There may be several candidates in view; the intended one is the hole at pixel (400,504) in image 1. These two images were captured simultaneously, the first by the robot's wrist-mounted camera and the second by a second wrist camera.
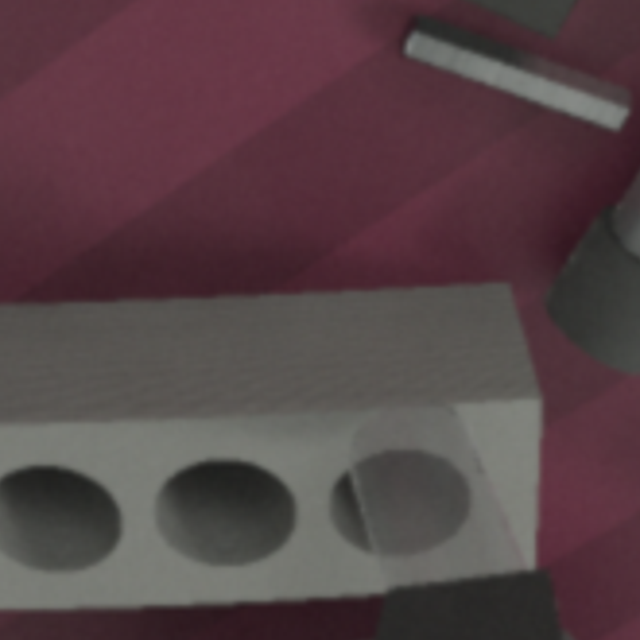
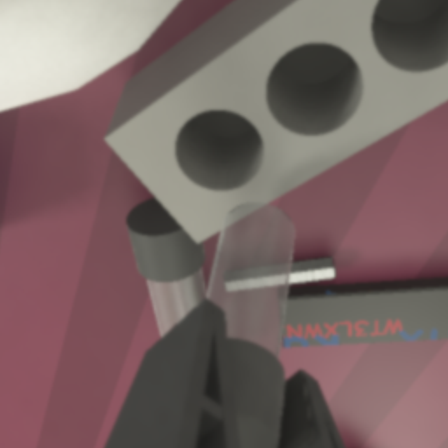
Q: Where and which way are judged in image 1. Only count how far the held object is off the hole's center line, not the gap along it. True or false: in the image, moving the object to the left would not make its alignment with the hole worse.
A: True

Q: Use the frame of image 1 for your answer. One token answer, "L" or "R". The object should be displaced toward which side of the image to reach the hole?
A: L

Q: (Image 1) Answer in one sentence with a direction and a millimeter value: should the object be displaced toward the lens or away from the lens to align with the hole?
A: It should be displaced 15.5 mm away from the lens.

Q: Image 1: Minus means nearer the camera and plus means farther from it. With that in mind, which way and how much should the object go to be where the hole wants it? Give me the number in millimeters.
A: +15.5 mm

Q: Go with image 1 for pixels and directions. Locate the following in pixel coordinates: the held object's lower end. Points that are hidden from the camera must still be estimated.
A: [409, 447]

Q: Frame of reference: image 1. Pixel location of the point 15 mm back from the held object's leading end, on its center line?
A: [437, 528]

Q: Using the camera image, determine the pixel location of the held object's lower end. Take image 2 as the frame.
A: [258, 228]

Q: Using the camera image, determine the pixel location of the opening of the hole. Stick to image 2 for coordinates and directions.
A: [219, 152]

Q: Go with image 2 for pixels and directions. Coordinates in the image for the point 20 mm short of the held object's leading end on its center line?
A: [247, 295]

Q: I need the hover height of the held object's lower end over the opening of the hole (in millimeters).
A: 7.9 mm

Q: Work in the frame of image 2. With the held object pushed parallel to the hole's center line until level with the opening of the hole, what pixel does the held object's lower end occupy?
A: [260, 207]

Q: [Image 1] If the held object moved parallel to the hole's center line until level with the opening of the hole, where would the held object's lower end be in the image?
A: [403, 407]
